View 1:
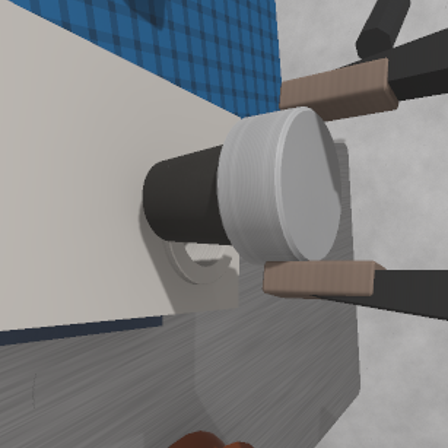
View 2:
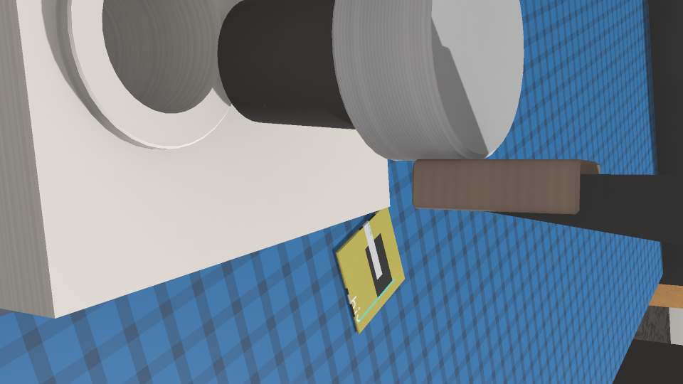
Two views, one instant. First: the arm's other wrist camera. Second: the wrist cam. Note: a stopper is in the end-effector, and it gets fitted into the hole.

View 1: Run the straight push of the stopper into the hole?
Not yet. Move the stopper 8.1 mm down in the image and 19.7 mm away from the camera. Then guide it straight in.
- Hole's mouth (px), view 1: (205, 225)
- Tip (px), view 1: (169, 201)
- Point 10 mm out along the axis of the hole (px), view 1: (231, 224)
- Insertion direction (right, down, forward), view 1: [-0.83, -0.02, 0.56]
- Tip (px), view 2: (259, 61)
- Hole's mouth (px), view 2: (167, 32)
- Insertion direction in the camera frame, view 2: [-0.83, -0.02, 0.56]
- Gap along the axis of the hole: 2.0 mm
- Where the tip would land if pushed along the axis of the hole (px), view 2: (251, 61)
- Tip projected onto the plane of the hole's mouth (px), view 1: (164, 202)
